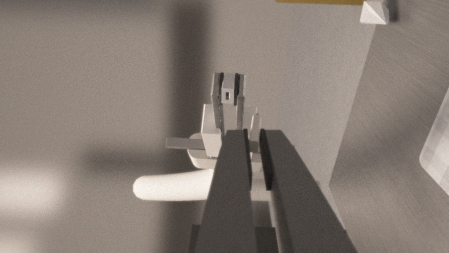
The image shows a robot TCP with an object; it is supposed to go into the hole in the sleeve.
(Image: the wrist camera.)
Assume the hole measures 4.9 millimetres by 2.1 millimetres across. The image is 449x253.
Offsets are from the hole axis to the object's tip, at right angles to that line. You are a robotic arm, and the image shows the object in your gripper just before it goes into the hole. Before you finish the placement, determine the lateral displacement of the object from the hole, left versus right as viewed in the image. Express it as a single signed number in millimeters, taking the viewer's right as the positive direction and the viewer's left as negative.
+17 mm
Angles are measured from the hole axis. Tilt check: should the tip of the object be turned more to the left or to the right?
left
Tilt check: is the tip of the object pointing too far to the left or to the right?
right
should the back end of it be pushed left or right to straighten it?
right
